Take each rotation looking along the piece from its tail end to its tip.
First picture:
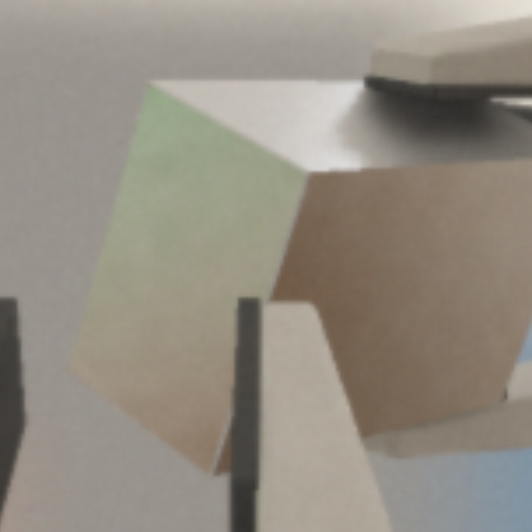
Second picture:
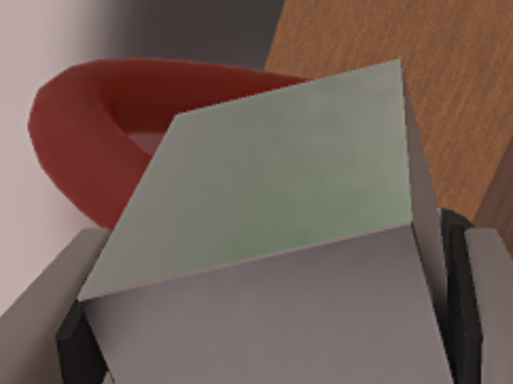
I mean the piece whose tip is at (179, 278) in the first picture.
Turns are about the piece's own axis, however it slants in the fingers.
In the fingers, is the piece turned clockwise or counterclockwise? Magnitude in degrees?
Counterclockwise, 14°

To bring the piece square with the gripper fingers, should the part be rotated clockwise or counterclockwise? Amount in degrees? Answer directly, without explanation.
Clockwise, 14°
